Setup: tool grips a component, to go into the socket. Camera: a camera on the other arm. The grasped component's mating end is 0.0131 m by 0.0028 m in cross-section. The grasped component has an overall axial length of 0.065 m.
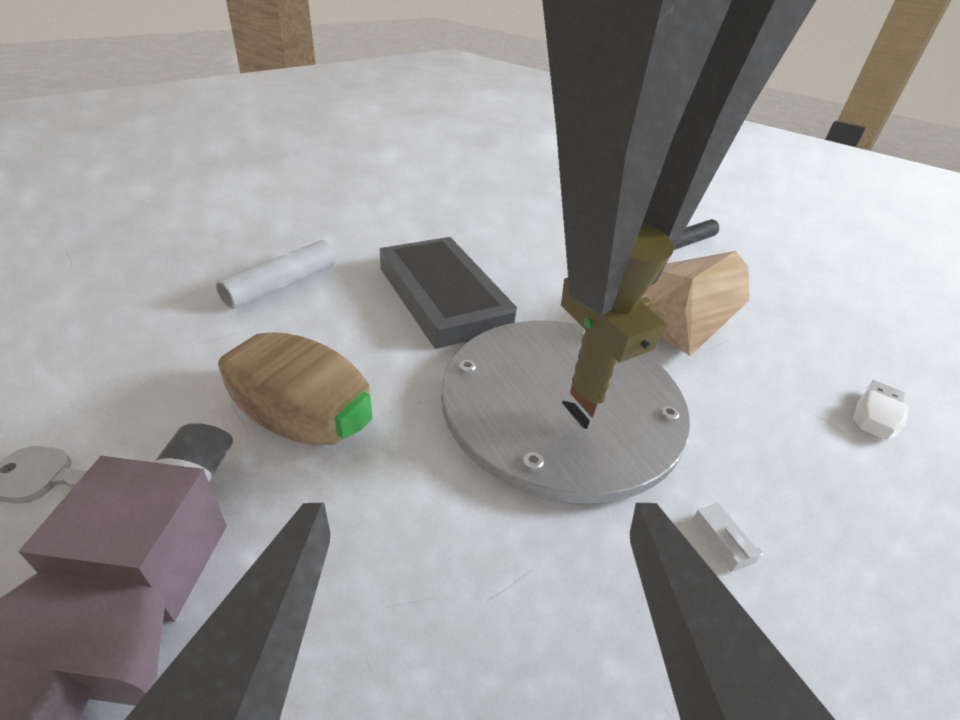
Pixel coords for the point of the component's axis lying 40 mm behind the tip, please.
[609, 313]
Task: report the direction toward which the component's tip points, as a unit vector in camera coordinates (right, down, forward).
[-0.05, 0.72, 0.69]
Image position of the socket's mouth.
[577, 413]
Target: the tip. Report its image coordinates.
[583, 404]
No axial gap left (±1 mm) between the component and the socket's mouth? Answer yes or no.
no
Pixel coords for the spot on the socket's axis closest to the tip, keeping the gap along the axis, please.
[581, 398]
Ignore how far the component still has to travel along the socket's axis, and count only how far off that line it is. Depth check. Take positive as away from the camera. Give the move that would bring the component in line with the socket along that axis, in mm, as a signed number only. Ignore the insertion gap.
+2.4
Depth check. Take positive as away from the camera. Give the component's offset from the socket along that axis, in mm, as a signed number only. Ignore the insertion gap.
-2.4
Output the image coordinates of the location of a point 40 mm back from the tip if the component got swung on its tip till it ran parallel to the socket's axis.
[610, 307]
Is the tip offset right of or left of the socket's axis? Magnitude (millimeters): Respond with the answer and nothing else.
right, 1.4 mm
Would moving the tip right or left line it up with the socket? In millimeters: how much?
left, 1.4 mm
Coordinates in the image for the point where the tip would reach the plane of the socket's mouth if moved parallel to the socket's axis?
[579, 419]
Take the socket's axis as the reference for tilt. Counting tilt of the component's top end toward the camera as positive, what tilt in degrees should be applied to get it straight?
-5°
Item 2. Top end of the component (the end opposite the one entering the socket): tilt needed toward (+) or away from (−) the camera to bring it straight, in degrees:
-5°
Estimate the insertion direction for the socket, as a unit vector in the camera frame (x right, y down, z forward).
[-0.07, 0.77, 0.64]
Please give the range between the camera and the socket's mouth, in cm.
19.0 cm
